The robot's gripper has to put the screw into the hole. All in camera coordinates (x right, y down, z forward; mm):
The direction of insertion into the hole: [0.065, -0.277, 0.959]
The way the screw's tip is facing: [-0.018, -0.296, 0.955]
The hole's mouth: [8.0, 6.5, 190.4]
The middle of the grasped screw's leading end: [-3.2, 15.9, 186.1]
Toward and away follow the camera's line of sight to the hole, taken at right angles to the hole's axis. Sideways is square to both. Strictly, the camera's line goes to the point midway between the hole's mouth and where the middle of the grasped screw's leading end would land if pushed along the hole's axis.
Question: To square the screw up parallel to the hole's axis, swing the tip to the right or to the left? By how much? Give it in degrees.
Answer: 5° right
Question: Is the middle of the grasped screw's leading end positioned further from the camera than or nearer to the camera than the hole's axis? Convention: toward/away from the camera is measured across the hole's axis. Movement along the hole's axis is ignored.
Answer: further
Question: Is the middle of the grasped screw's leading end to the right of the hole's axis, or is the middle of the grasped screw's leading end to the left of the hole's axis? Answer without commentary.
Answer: left
